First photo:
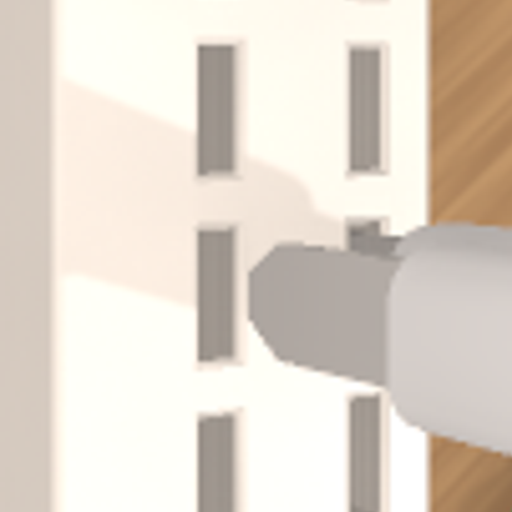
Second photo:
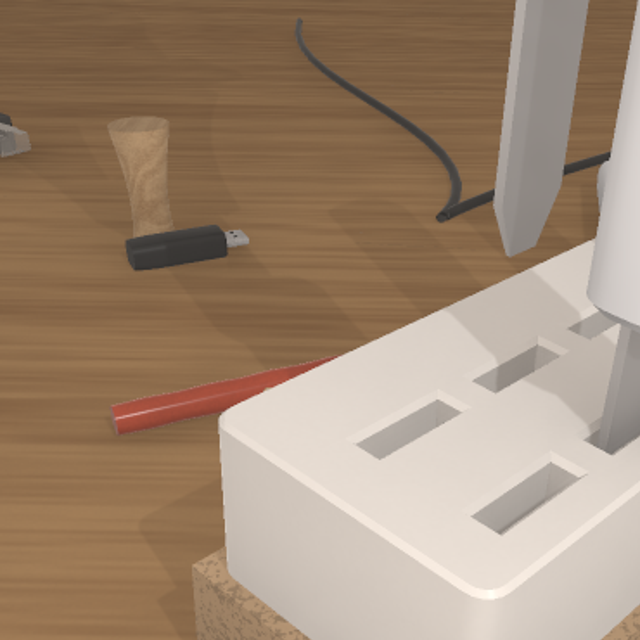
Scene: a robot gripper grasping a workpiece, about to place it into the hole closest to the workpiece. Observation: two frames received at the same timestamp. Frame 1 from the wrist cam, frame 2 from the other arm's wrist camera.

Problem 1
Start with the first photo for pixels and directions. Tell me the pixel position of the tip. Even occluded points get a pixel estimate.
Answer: (252, 295)
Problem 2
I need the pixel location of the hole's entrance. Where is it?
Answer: (219, 295)
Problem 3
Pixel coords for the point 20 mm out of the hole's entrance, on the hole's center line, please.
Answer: (295, 310)
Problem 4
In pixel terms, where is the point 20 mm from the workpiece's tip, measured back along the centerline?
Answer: (337, 312)
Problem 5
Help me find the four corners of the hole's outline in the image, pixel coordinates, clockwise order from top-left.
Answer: (201, 231), (237, 229), (237, 358), (201, 362)
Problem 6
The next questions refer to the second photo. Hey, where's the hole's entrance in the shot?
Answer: (517, 363)
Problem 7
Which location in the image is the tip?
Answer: (520, 250)
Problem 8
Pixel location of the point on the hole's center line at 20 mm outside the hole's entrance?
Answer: (535, 234)
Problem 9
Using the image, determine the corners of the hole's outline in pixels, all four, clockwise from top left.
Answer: (470, 376), (538, 339), (562, 350), (494, 388)
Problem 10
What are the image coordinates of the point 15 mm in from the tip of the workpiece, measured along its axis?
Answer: (534, 143)
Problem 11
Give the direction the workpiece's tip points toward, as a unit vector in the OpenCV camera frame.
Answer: [-0.08, 0.81, 0.58]
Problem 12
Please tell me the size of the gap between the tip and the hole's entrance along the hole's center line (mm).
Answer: 16.0
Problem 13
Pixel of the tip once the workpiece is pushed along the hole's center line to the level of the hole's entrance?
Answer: (507, 350)
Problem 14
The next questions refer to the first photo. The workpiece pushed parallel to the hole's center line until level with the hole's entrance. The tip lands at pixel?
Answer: (193, 284)
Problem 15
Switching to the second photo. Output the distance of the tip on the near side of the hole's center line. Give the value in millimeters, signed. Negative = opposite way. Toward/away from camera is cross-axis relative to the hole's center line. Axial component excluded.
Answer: -3.1
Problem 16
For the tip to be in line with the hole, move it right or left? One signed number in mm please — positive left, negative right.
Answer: -1.7
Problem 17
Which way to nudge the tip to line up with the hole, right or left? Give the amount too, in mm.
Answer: 1.7 mm right
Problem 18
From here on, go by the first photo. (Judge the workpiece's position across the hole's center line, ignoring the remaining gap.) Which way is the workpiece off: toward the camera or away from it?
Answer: Toward the camera, 3.5 mm.
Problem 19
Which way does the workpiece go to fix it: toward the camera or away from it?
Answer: Away from the camera, 3.5 mm.
